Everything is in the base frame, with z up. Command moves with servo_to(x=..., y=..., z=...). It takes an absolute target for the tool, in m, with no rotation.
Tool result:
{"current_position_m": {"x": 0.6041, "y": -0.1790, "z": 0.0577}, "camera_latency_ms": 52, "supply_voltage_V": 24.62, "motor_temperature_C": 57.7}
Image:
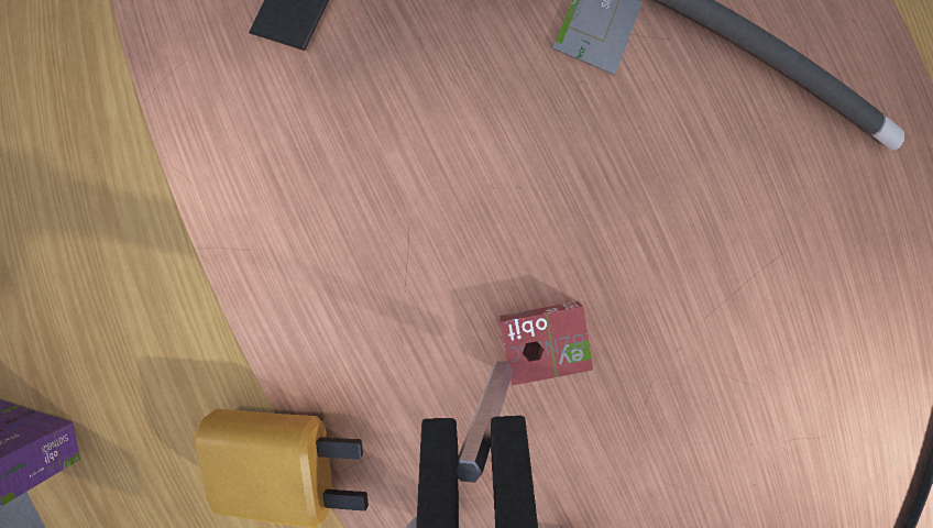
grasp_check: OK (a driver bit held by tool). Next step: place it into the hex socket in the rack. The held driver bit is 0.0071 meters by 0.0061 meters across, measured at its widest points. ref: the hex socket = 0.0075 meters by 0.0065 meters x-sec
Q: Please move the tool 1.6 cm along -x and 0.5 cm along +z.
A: servo_to(x=0.5881, y=-0.1790, z=0.0627)
